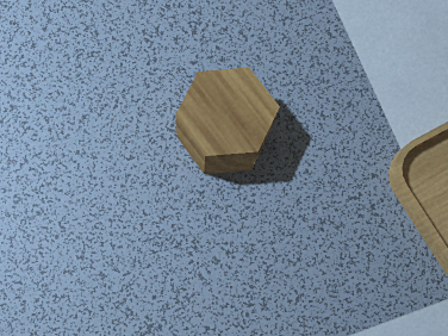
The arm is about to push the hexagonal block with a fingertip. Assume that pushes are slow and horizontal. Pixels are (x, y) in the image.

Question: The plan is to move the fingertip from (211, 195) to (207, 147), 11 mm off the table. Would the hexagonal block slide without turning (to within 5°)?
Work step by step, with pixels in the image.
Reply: In the image, it goes mostly up.
The center of mass is at (225, 122).
The push's line passes left of the center of mass.
Pushing up, left of the center of mass, turns it clockwise.
Answer: No
